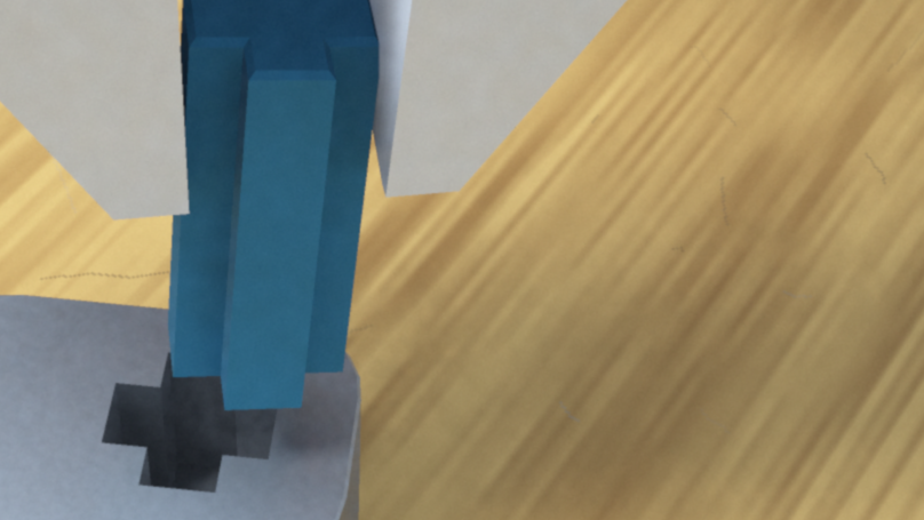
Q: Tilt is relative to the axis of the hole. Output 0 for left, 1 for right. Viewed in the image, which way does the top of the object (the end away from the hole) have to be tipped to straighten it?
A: 0
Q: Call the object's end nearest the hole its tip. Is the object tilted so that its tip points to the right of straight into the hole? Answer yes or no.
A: no
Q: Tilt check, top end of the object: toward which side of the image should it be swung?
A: Left
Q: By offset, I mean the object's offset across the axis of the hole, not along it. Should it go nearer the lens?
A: Yes
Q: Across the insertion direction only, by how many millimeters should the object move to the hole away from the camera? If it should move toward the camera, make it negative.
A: -2 mm
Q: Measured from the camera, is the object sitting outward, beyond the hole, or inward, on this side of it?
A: Outward
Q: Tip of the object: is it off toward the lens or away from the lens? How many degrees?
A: Toward the lens, 6°
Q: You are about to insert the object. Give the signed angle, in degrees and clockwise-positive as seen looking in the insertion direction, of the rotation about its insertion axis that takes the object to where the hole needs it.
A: +14°
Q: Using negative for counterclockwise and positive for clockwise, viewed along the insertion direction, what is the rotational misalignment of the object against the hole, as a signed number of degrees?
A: -14°
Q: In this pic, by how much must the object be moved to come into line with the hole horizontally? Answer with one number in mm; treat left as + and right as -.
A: +6 mm
